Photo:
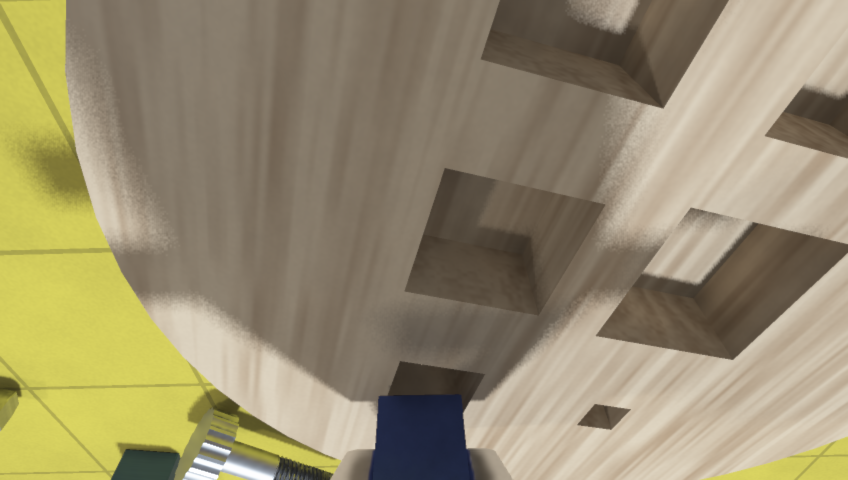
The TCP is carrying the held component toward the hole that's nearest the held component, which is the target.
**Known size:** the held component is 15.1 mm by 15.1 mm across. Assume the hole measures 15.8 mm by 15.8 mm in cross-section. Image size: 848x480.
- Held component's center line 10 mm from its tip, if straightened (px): (420, 469)
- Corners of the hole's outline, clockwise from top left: (400, 360), (485, 374), (459, 420), (382, 409)
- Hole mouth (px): (431, 392)
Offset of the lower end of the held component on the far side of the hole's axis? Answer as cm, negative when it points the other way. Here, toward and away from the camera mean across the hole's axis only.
0.53
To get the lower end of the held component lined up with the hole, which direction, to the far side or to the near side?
Near side
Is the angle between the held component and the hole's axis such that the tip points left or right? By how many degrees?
0.6° left
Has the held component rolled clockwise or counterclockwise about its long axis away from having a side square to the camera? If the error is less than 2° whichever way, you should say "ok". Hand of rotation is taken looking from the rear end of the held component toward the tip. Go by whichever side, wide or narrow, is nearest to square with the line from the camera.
ok
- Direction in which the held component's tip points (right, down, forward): [-0.02, -0.59, 0.80]
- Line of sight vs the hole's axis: 56.5°
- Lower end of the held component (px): (420, 417)
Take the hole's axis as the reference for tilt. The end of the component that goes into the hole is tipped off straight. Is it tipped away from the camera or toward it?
away
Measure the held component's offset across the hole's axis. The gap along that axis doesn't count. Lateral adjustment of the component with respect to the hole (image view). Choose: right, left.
Right
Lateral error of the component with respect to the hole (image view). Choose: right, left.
Left
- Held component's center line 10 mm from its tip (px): (420, 468)
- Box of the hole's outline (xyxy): [382, 360, 485, 420]
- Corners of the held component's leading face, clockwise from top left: (381, 395), (458, 394), (455, 436), (385, 438)
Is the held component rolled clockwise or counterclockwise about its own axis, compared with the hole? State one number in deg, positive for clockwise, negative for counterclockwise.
-14.6
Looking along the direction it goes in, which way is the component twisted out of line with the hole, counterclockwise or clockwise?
It's twisted 14.6° counterclockwise out of line.
